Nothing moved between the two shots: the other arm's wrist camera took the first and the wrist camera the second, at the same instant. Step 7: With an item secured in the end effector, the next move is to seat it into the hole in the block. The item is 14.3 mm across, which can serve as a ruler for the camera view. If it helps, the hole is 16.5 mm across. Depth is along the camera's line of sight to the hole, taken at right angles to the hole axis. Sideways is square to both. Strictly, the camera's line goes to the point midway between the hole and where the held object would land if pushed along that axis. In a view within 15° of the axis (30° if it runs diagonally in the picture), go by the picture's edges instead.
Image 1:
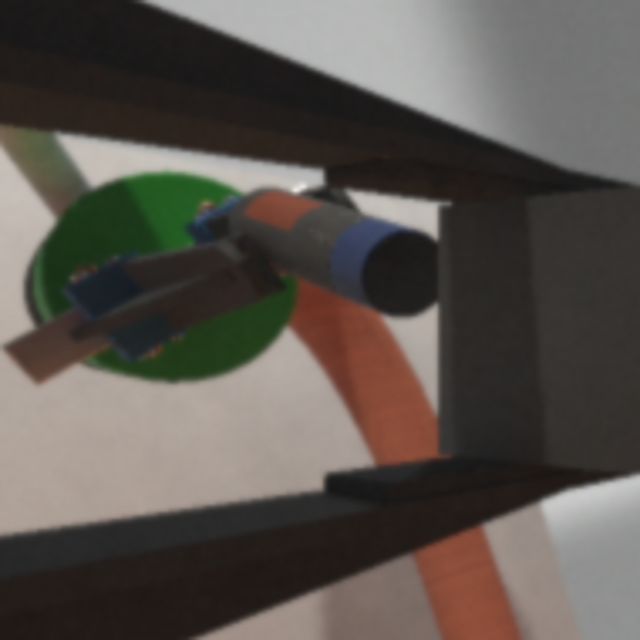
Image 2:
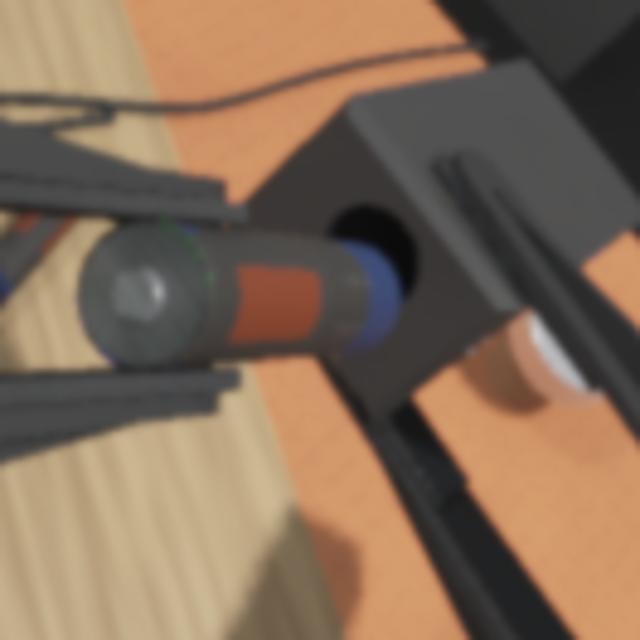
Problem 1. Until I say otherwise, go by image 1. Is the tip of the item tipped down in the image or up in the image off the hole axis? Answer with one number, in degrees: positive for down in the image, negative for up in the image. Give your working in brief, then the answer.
Tip at [408, 274]
50 mm back along its center line: [270, 224]
If it were straight, that would be at [227, 283]
The difference has a component of 59.0 px up in the image
At about 5.41 px/mm, that's 59.0 / 5.41 = 10.9 mm
Its rear end leans asin(10.9 / 50) = 13° that way, so its tip points down in the image
Answer: +13
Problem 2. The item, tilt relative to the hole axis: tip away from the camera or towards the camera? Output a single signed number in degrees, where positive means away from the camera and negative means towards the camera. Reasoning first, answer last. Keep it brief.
Tip at [408, 274]
50 mm back along its center line: [270, 224]
If it were straight, that would be at [227, 283]
The difference has a component of 40.9 px away from the camera
At about 5.57 px/mm, that's 40.9 / 5.57 = 7.3 mm
Its rear end leans asin(7.3 / 50) = 8° that way, so its tip points towards the camera
Answer: -8
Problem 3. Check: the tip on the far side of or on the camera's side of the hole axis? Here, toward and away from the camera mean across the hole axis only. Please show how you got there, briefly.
Image 1: tip at [408, 274], hole at [541, 315]
Image 2: tip at [348, 298], hole at [369, 258]
Let g be the gap along the axis, d the offset away from image 1's camera, and s the offset downward in image 1
s ≈ -6.7 mm
In image 1 it looks 19.7 mm out along the axis: 0.7 g - 0.71 d - 0.03 s = 19.7
In image 2 it looks 3.5 mm across the axis (down is positive): -0.98 d + 0.19 s = 3.5
Solving: g = 22.9 mm, d = -4.9 mm
Answer: camera's side
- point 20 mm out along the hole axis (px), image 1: [448, 316]
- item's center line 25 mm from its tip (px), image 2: [263, 296]
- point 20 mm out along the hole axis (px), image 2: [302, 289]
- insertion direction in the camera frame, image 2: [0.38, -0.20, 0.90]
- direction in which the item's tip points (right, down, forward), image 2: [0.29, 0.04, 0.96]
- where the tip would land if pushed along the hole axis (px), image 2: [420, 261]
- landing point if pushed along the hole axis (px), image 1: [514, 269]
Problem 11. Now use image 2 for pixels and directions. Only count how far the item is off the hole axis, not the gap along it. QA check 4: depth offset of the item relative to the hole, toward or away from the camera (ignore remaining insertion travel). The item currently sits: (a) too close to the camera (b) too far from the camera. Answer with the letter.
a
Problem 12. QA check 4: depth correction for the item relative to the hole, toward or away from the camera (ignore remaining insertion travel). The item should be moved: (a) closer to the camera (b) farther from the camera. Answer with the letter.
b
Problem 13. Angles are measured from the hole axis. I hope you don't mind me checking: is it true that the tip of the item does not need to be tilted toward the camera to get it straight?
No
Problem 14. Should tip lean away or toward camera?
toward
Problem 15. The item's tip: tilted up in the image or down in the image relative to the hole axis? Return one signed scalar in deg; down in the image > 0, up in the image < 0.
+10
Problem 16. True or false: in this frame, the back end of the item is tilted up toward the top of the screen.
True
